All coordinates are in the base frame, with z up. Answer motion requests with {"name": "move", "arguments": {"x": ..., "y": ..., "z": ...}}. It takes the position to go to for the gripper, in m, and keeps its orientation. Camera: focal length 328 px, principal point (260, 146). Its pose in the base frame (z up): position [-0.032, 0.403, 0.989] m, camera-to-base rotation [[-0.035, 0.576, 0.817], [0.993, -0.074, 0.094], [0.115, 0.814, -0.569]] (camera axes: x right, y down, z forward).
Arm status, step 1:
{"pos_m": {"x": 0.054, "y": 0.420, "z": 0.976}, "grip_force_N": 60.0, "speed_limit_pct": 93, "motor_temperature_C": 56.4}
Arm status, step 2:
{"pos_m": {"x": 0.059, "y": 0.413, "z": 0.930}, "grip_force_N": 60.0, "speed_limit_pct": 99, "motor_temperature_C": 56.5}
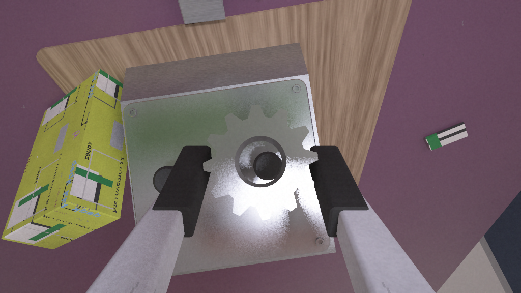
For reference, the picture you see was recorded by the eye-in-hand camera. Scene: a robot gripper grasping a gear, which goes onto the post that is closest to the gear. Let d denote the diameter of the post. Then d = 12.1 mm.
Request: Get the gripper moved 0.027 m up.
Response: {"name": "move", "arguments": {"x": 0.059, "y": 0.413, "z": 0.957}}

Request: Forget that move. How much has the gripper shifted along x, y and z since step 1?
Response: {"x": 0.005, "y": -0.007, "z": -0.046}
